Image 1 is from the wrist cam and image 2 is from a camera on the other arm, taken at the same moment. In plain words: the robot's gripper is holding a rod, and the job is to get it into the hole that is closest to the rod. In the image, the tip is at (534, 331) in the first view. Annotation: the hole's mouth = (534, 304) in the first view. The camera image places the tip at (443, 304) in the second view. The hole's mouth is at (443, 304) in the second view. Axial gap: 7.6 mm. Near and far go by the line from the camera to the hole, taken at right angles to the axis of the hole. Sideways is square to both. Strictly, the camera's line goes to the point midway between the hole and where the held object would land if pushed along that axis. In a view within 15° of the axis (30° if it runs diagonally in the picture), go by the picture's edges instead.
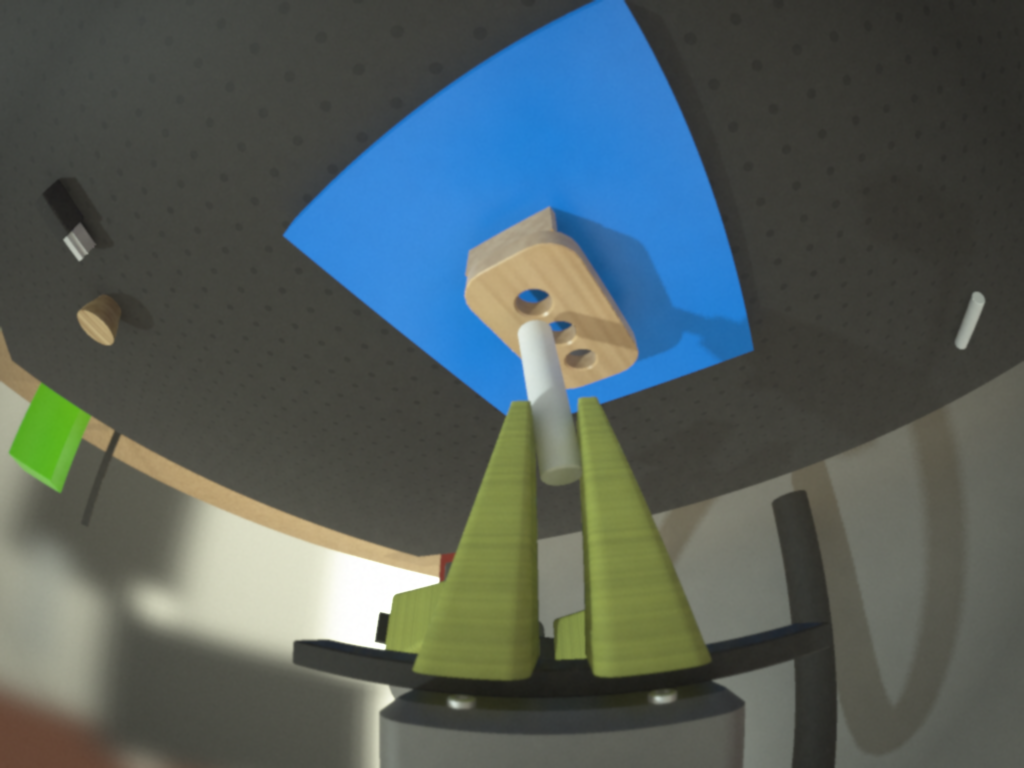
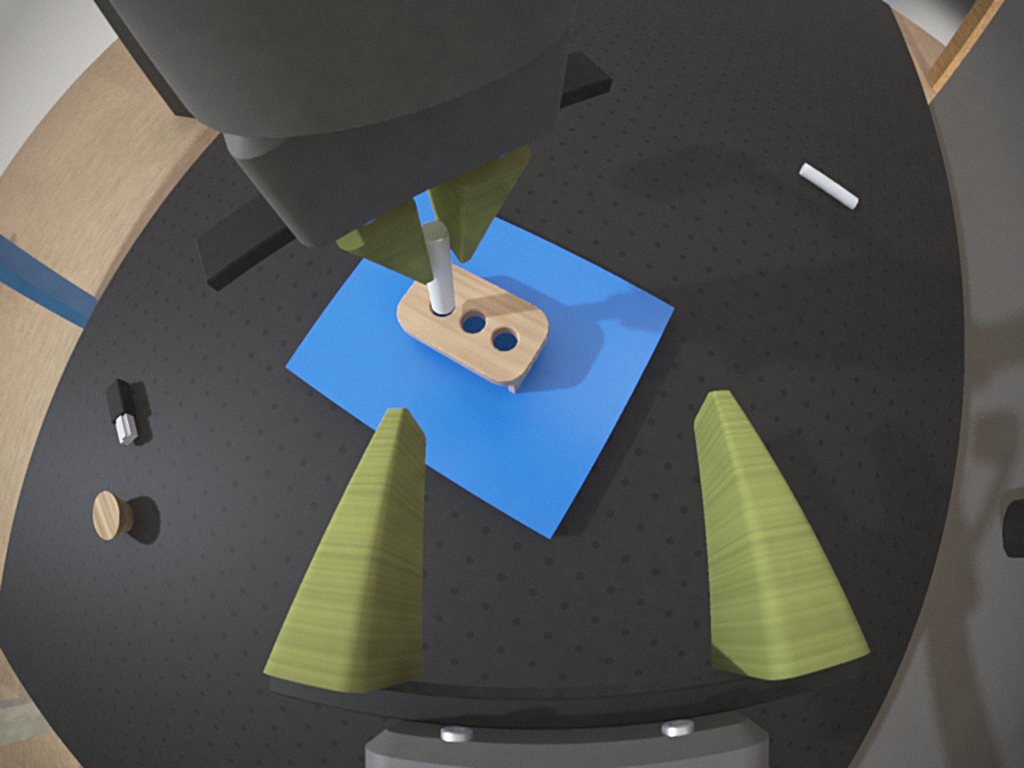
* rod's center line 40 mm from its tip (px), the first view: (557, 450)
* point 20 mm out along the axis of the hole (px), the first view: (535, 355)
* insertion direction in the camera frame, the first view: [0.01, -0.81, 0.59]
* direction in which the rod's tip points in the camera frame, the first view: [-0.10, -0.77, 0.63]
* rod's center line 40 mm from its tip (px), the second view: (435, 243)
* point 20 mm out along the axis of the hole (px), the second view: (434, 283)
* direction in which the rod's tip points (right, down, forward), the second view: [-0.06, 0.37, 0.93]
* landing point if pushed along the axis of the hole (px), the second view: (446, 312)
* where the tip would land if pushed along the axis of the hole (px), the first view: (534, 313)
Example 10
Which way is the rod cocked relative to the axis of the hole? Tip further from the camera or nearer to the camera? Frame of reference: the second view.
nearer
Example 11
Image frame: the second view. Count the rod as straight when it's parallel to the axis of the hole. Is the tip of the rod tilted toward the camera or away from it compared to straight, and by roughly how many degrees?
Toward the camera, 3.5°
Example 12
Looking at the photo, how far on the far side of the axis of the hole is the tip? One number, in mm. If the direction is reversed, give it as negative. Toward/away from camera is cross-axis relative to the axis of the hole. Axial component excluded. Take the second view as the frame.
-4
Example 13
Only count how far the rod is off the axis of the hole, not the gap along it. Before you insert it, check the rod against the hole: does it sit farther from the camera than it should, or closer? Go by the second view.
Closer
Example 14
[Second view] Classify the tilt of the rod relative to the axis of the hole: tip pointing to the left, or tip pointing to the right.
left
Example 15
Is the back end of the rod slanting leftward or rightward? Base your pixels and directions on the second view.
It slants rightward.
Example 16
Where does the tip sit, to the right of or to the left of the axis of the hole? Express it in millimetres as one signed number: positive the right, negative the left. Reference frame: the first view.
0
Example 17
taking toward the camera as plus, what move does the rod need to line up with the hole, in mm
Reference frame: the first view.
+4 mm
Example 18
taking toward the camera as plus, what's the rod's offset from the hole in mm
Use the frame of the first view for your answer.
-4 mm
